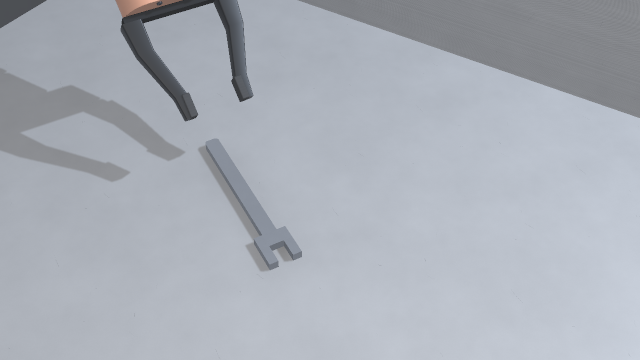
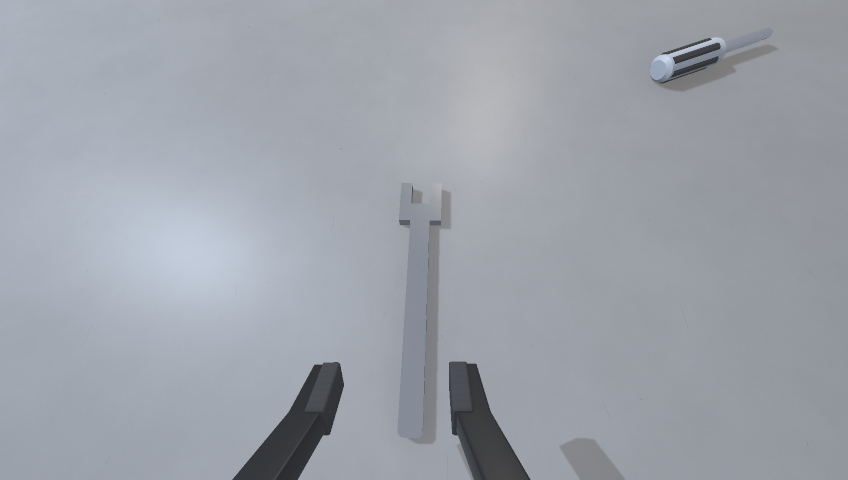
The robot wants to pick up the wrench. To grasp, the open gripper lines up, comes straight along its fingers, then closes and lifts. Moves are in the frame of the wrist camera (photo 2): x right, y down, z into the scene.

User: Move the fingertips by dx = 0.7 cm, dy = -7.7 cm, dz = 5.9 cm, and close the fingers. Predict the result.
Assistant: The fingers miss it, and close on air.
